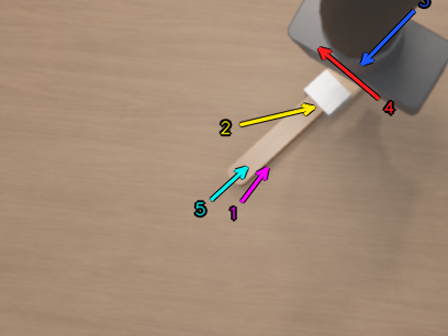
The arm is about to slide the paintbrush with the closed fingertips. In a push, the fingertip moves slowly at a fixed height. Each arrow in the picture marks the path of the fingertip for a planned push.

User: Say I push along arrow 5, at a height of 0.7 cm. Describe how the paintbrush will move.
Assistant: It slides along with almost no turn.
